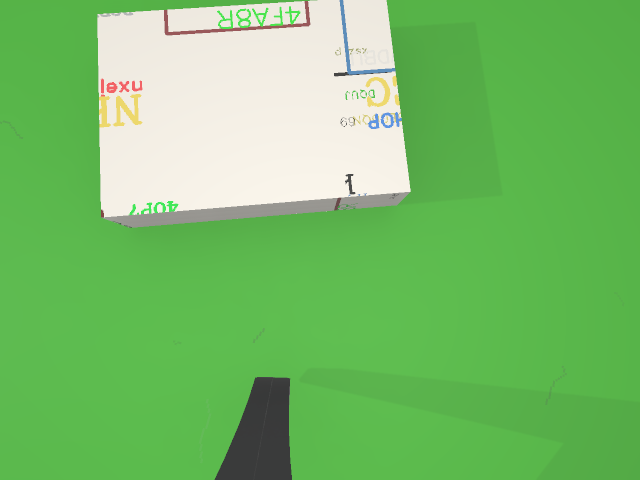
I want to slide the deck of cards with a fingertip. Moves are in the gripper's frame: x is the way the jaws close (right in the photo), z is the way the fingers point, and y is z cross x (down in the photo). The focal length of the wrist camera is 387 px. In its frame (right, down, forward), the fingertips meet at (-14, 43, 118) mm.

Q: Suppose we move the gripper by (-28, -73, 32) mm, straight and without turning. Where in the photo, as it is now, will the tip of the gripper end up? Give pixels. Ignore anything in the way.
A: (200, 128)

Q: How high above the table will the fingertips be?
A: 7 mm

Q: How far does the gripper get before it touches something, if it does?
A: About 52 mm
